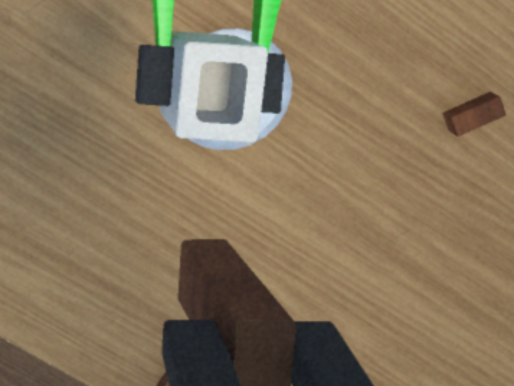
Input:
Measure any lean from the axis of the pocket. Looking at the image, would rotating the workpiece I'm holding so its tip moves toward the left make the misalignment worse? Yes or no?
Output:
Yes

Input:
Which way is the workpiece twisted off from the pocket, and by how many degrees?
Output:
Counterclockwise, 2.5°

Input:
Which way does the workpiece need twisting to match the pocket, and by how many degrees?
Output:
Clockwise, 2.5°

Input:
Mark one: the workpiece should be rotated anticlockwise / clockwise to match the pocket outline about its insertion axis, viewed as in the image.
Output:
clockwise

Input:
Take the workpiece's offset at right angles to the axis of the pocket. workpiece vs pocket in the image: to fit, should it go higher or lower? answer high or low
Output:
high

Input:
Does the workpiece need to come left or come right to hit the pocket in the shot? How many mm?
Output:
Right, 13.4 mm
